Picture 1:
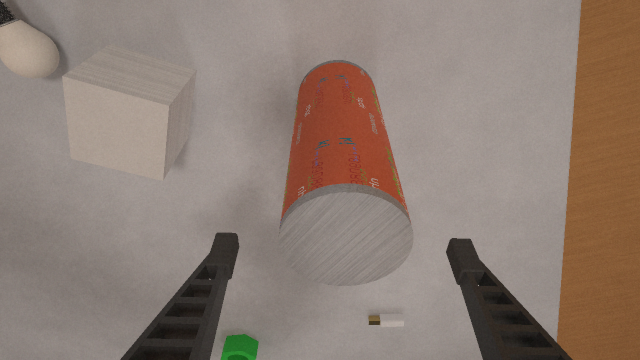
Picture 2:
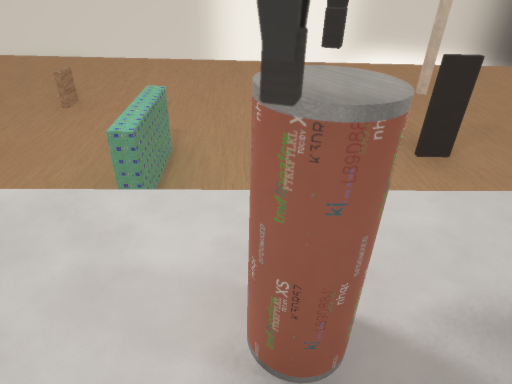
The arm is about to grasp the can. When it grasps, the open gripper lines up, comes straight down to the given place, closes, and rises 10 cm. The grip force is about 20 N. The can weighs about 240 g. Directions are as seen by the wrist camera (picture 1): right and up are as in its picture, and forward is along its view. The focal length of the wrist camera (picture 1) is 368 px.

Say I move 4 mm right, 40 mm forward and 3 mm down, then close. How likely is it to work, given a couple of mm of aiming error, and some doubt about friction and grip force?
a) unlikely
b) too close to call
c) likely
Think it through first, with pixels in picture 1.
Open fingertips: (266, 232) and (427, 236)
Their height above the table: 108 mm
Way in: clear.
The fingers overlap it by 26 mm from their tips.
They meet a corner or a slope.
That's too steep for friction to hold.
Answer: a
